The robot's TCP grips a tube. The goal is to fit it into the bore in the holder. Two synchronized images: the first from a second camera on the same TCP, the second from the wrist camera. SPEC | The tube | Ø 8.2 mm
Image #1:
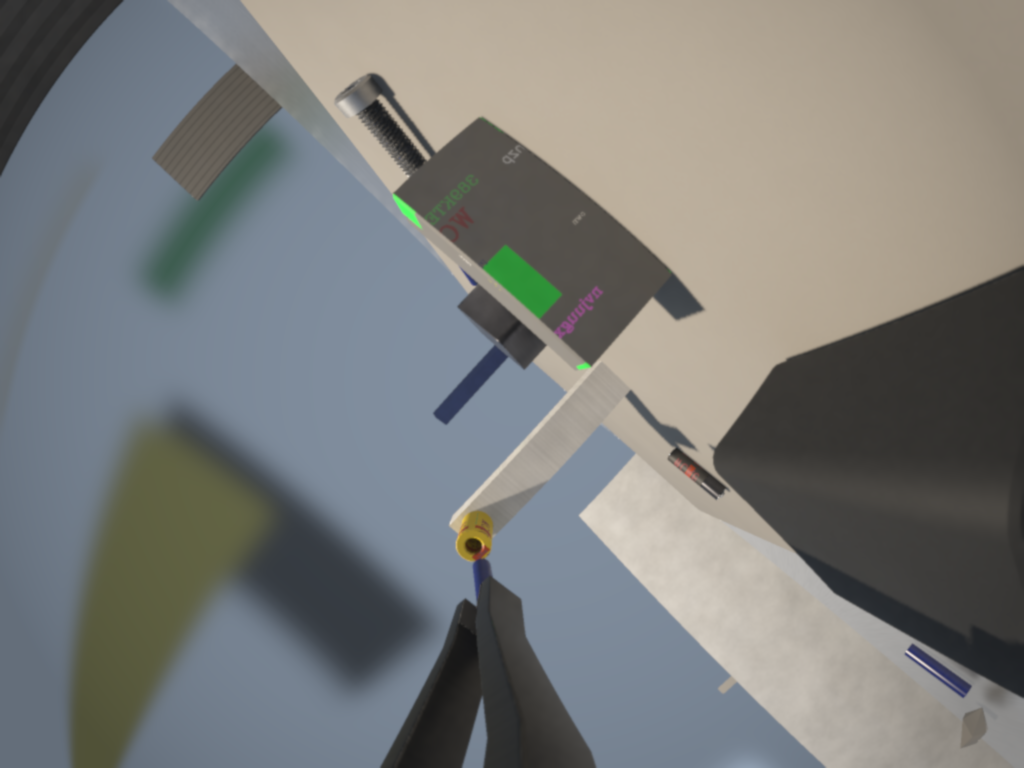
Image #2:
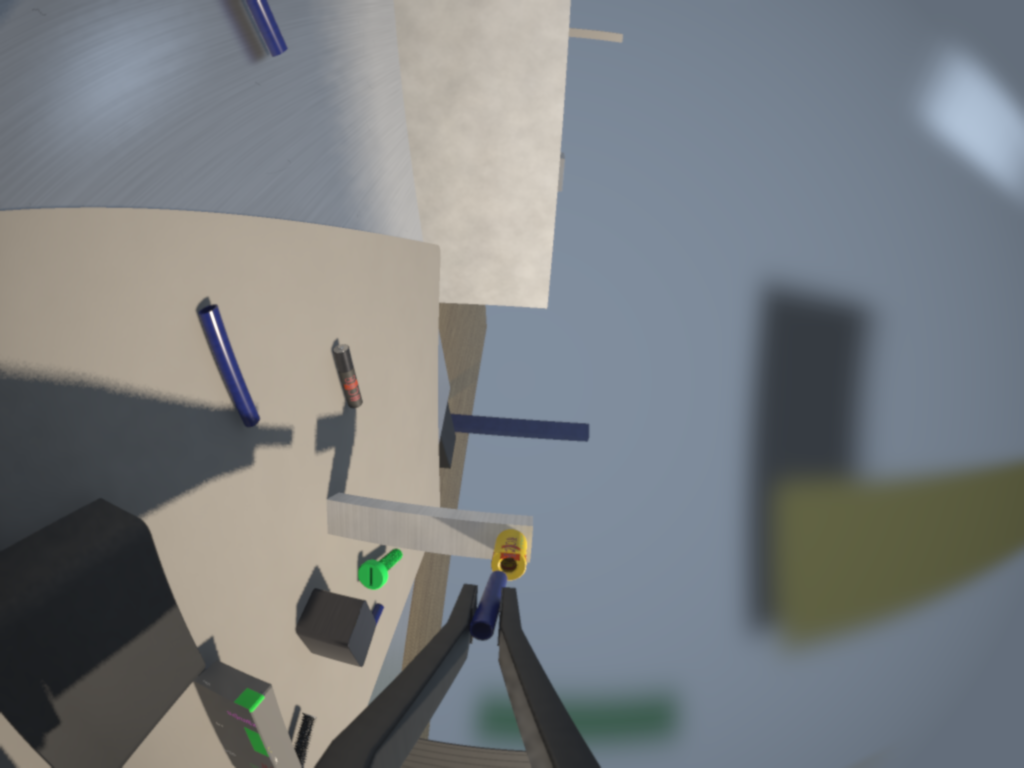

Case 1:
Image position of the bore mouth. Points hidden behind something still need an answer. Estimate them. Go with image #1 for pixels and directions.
(473, 546)
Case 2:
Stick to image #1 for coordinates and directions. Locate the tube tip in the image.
(481, 566)
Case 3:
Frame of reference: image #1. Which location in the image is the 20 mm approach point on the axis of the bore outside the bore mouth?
(470, 563)
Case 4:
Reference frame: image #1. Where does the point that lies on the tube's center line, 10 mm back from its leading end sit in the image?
(483, 577)
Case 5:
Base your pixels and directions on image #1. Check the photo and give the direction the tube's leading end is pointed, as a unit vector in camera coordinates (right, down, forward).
[-0.15, -0.07, 0.99]
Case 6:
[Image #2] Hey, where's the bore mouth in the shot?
(508, 565)
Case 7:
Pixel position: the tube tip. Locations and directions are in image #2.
(498, 578)
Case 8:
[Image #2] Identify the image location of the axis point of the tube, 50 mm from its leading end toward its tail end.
(482, 626)
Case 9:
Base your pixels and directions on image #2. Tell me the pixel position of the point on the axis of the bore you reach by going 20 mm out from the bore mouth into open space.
(506, 583)
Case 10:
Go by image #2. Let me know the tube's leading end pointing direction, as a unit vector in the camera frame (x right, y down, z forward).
[0.06, 0.15, 0.99]
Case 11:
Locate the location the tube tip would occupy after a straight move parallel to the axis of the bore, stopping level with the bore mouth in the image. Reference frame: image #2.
(501, 558)
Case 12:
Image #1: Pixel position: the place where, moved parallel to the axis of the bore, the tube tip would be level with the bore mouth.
(484, 546)
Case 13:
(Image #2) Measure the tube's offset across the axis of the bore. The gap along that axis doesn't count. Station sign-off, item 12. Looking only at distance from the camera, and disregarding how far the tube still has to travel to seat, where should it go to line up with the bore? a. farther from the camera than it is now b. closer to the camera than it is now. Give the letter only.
a
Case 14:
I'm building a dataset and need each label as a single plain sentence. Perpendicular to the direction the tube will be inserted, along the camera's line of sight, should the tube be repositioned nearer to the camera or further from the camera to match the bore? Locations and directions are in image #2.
It should be repositioned further from the camera.
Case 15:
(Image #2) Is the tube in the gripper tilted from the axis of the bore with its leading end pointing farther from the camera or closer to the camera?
Farther
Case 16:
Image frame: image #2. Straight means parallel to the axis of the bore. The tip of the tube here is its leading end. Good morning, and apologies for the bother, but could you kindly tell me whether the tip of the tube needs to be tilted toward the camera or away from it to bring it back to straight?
Toward
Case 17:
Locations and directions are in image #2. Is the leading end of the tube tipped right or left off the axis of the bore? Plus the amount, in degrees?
Right, 2°
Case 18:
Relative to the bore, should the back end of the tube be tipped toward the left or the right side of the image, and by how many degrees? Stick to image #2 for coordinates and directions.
Toward the right side, 2 degrees
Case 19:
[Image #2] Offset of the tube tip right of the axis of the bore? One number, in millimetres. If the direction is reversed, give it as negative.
-3.8
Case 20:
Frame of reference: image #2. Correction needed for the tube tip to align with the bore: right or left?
Right
